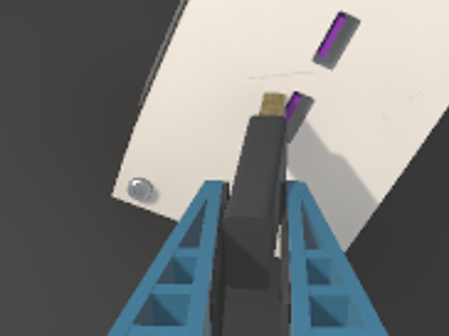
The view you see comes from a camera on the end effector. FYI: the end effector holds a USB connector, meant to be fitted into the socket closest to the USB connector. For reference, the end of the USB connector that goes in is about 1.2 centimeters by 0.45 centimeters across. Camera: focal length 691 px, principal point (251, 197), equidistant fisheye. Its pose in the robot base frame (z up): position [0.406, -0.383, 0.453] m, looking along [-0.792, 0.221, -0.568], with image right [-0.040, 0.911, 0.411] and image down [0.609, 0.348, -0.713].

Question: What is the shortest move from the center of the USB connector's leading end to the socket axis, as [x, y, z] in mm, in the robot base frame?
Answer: [0.0, 3.5, 1.3]
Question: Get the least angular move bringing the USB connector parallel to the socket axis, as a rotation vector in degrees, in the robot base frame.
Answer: [0, -2, 5]
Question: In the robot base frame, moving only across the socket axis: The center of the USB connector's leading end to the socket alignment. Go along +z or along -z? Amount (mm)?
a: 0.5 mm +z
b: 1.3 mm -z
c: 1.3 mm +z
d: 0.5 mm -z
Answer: c
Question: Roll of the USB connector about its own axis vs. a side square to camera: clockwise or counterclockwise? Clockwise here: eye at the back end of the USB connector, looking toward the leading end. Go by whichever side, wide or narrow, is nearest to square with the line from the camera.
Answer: Counterclockwise
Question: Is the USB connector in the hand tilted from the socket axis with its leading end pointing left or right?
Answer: Right
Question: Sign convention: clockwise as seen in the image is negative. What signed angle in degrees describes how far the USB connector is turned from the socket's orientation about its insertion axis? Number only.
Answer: 25
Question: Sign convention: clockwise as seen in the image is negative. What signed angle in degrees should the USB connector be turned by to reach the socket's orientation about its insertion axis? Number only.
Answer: -25
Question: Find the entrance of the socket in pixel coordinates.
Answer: (292, 118)
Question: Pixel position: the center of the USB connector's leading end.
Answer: (274, 117)
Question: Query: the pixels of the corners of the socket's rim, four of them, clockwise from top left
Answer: (294, 90), (316, 99), (289, 144), (268, 136)
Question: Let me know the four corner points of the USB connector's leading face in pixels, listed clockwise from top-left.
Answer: (263, 91), (285, 92), (284, 141), (263, 140)
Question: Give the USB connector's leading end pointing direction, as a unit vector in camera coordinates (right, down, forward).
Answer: [0.13, -0.61, 0.78]
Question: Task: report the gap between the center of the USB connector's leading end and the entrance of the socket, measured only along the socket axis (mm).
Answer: 0.3
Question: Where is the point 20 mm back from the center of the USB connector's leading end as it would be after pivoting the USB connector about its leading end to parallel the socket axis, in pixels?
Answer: (273, 171)
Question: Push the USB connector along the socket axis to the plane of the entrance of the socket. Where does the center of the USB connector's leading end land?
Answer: (274, 116)
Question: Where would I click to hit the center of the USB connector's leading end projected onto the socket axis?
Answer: (292, 118)
